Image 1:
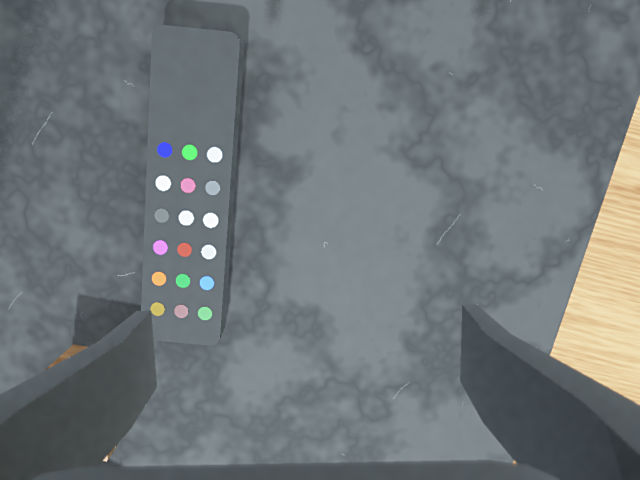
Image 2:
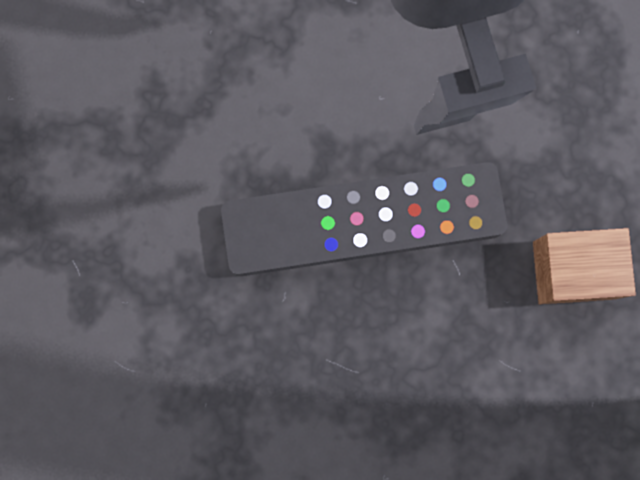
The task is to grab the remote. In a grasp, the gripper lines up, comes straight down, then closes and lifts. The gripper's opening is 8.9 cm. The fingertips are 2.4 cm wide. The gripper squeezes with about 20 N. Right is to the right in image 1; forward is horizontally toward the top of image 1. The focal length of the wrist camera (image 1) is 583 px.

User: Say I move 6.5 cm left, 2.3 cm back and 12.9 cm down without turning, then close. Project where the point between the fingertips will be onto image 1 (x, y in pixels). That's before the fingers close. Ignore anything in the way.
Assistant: (186, 296)

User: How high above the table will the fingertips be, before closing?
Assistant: 1.0 cm

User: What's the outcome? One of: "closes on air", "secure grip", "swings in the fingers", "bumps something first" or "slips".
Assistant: secure grip

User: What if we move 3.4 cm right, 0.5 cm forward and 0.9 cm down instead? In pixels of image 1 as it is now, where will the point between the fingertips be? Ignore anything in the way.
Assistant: (419, 318)

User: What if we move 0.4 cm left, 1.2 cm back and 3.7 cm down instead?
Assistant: (297, 338)

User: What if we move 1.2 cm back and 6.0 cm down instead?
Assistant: (310, 318)

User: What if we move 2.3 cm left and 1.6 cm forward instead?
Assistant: (227, 291)
